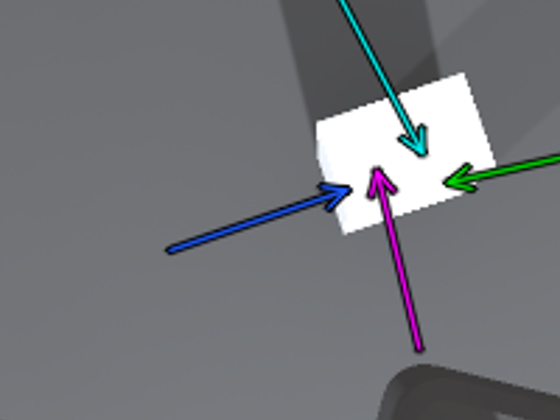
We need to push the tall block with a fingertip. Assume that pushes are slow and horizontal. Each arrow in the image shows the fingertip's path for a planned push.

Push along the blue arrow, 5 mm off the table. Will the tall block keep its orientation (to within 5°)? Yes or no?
Yes
